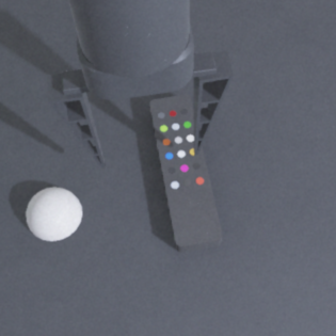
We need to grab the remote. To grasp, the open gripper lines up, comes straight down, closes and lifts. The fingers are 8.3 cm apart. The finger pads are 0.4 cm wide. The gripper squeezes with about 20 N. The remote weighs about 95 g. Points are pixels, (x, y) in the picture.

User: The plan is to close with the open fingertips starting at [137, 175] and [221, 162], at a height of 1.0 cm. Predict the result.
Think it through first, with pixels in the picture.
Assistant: Way in: clear.
The fingers overlap it by 0.7 cm from their tips.
Width at the pads: 4.2 cm
Once gripped, the pads press on it head-on.
Weight: about 95 g
Center of mass: [183, 168], 0.1 cm horizontally from the middle of where it's gripped
The pads can hold that.
Answer: It's held firmly, and lifts cleanly.
